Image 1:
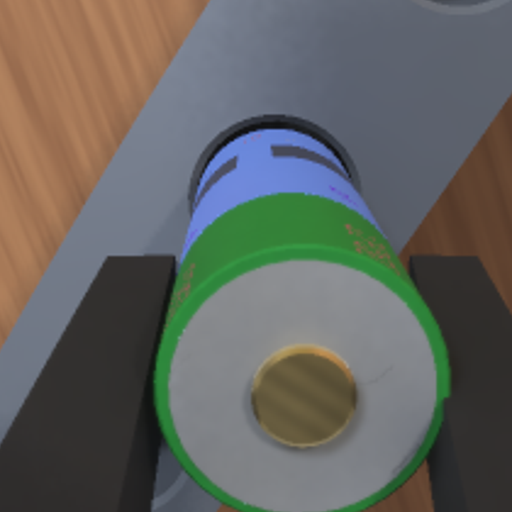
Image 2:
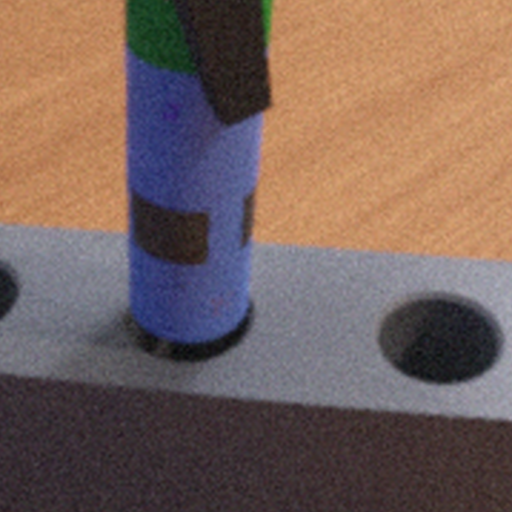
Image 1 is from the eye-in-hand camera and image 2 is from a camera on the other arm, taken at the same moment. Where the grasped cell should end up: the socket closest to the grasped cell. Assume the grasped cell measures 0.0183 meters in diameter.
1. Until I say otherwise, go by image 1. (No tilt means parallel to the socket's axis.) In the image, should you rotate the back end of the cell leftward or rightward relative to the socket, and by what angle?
Leftward, 3.5°
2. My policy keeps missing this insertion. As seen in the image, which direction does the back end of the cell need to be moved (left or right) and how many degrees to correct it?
Left, 3.5 degrees
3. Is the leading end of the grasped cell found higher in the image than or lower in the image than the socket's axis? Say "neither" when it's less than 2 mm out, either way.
neither
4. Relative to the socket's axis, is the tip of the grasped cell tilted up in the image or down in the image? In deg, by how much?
4.0° down
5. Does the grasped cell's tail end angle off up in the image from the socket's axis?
Yes
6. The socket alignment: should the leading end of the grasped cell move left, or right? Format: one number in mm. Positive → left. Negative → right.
0.1
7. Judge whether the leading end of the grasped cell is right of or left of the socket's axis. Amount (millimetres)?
0.1 mm right
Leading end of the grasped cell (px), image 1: x=275, y=206
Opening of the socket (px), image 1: x=275, y=200
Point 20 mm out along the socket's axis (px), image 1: x=268, y=246
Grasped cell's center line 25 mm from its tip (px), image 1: x=282, y=252
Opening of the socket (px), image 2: x=189, y=315
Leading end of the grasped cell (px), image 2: x=188, y=300
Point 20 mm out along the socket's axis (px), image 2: x=180, y=213
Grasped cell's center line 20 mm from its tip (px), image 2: x=191, y=198
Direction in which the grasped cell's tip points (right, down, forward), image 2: [-0.09, 0.74, 0.66]
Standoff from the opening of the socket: 3.1 mm
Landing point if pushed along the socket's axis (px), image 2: x=189, y=315
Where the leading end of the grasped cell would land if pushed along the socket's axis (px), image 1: x=275, y=200
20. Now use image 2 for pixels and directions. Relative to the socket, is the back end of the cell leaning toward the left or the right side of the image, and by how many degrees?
Toward the right side, 4.8 degrees
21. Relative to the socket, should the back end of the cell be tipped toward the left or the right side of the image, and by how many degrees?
Toward the left side, 4.8 degrees
